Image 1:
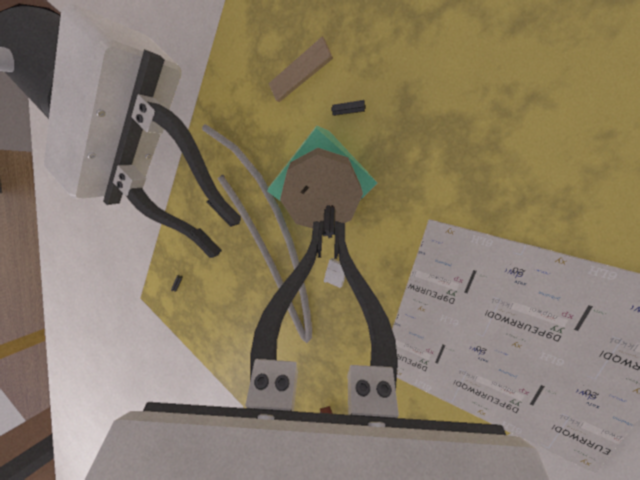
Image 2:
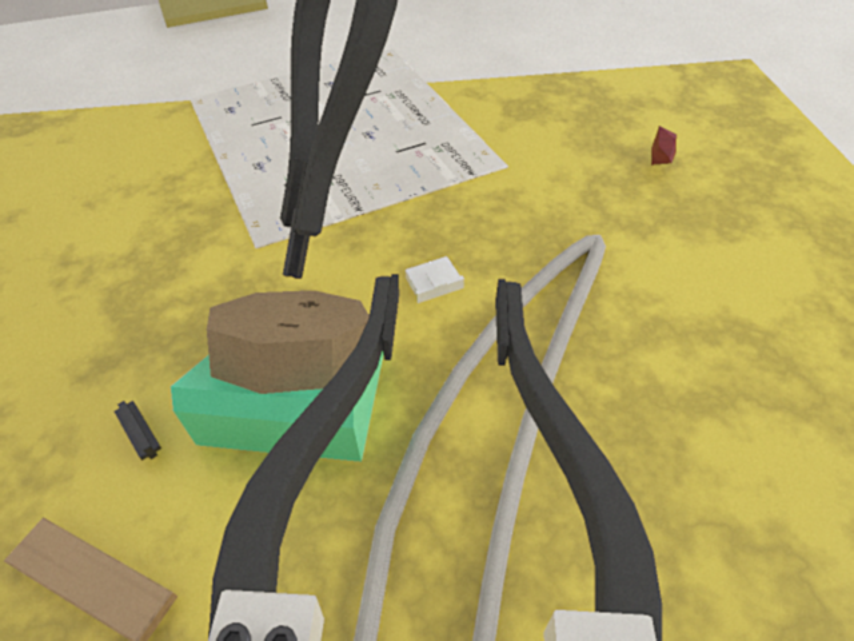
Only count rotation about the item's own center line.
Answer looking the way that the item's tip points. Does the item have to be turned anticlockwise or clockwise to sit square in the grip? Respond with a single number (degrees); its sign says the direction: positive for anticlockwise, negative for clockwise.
-19
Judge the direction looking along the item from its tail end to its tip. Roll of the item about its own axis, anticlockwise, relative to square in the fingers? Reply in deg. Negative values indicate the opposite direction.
+19
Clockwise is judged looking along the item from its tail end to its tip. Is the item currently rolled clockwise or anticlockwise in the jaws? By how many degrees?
19° anticlockwise
